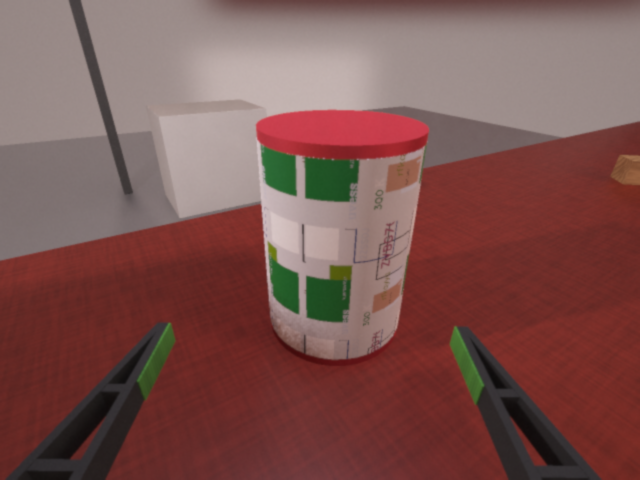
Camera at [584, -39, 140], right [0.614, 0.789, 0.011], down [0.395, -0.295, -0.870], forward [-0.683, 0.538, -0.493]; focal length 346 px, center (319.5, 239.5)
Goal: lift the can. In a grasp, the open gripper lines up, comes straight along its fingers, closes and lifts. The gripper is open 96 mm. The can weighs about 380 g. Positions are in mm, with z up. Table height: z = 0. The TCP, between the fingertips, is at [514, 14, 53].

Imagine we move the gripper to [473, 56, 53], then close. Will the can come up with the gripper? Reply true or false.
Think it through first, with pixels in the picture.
Open fingertips: [234, 246] and [430, 248]
Their height above the table: 53 mm
Way in: clear.
The fingers overlap it by 27 mm from their tips.
Width at the pads: 70 mm
Once gripped, the pads press on it about 20° from head-on.
Weight: about 380 g
Center of mass: [337, 234]
The pads can hold that.
Answer: true

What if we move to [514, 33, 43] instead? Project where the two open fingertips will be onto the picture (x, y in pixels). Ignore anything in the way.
[229, 329] and [475, 333]

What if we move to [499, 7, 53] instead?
[141, 315] and [404, 318]
